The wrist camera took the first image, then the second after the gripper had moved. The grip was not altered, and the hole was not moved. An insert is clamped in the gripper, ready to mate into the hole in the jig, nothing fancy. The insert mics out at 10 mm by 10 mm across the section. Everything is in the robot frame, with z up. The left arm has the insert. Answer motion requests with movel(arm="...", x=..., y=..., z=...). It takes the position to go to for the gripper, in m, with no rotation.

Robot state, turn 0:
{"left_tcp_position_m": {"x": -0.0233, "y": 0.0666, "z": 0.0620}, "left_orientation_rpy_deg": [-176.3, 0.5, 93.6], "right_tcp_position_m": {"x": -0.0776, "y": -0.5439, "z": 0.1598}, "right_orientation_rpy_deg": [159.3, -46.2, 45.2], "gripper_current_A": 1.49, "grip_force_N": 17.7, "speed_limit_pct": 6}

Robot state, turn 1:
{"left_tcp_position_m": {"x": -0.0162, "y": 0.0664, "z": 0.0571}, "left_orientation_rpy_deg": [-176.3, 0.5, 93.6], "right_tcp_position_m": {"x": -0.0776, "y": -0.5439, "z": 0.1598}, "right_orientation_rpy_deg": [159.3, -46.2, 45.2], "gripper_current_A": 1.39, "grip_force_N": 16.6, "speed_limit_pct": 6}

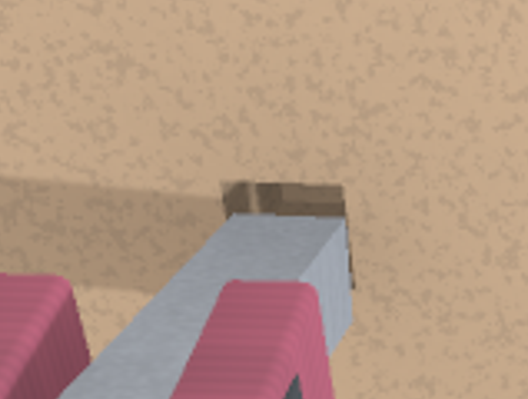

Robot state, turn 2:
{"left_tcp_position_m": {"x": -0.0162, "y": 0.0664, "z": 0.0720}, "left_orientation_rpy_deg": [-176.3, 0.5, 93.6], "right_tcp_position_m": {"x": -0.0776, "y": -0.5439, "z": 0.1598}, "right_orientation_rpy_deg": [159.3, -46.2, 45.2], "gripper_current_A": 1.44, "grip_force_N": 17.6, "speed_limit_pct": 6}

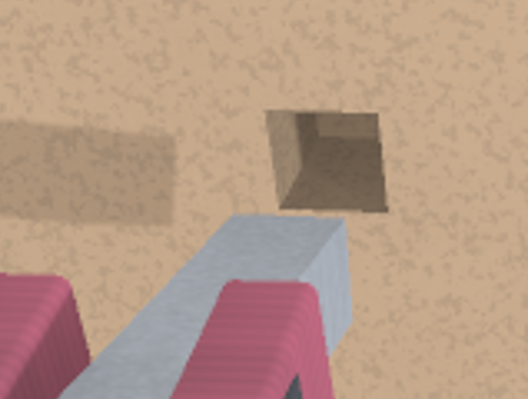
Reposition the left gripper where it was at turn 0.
movel(arm="left", x=-0.0233, y=0.0666, z=0.0620)
